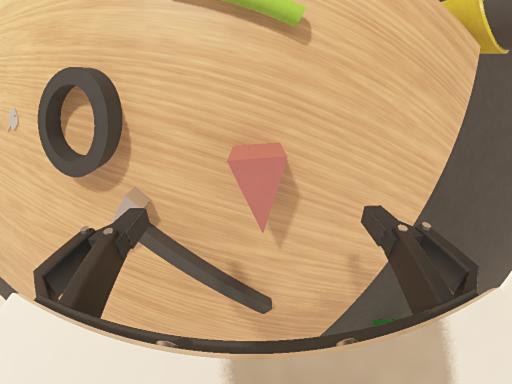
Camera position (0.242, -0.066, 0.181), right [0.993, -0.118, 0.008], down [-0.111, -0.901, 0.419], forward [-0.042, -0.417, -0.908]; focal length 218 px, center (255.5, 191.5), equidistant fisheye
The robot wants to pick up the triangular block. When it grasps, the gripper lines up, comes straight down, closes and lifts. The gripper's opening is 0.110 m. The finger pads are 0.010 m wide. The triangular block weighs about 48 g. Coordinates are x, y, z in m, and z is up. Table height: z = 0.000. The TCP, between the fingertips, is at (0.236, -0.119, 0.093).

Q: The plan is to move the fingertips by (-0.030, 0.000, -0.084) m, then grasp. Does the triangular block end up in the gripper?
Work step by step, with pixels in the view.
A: Open fingertips: (159, 170) and (284, 168)
Their height above the table: 0.009 m
Way in: clear.
The fingers overlap it by 0.036 m from their tips.
Width at the pads: 0.037 m
Once gripped, the pads press on it about 20° from head-on.
Weight: about 48 g
Center of mass: (258, 175), 0.001 m horizontally from the middle of where it's gripped
The pads can hold that.
Answer: Yes

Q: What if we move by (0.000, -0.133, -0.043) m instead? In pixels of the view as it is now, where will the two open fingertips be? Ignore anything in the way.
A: (216, 305) and (324, 302)

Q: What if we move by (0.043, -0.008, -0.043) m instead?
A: (237, 186) and (386, 185)

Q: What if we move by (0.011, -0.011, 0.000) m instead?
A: (173, 232) and (377, 227)

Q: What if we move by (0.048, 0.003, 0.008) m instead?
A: (238, 211) and (438, 204)
